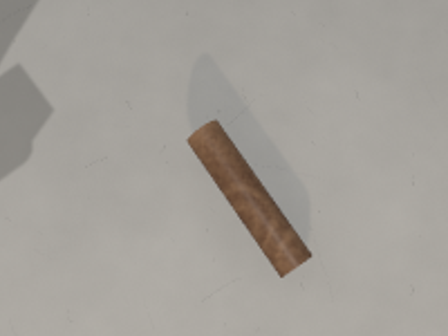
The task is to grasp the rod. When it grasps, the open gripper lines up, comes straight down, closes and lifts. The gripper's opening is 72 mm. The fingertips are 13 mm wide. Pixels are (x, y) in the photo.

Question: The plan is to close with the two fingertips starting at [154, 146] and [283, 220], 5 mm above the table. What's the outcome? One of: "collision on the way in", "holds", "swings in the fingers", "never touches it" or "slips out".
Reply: collision on the way in
